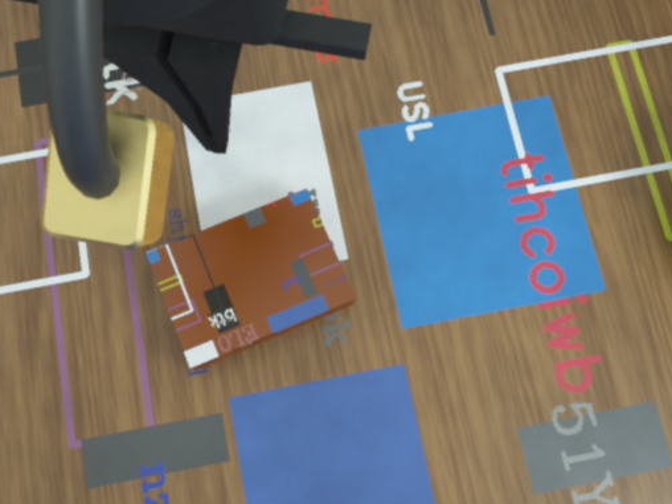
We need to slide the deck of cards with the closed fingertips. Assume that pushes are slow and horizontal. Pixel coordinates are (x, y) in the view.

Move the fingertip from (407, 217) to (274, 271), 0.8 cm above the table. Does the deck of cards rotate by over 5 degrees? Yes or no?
No
